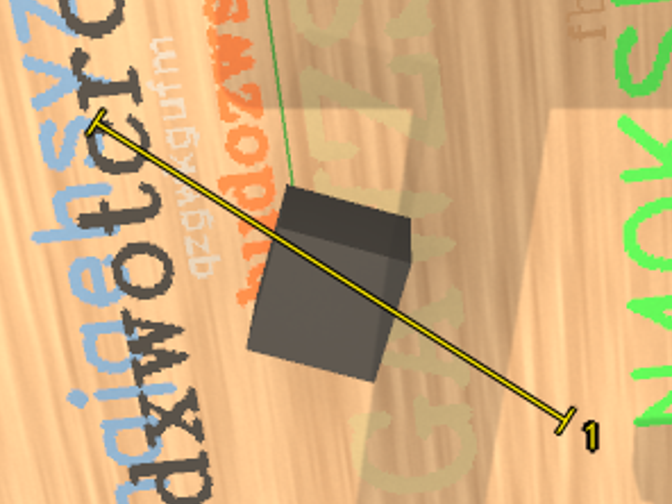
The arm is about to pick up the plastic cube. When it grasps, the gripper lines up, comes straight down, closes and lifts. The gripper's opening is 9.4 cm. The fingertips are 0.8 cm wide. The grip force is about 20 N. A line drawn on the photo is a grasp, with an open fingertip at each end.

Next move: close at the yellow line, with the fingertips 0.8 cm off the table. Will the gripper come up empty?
No.
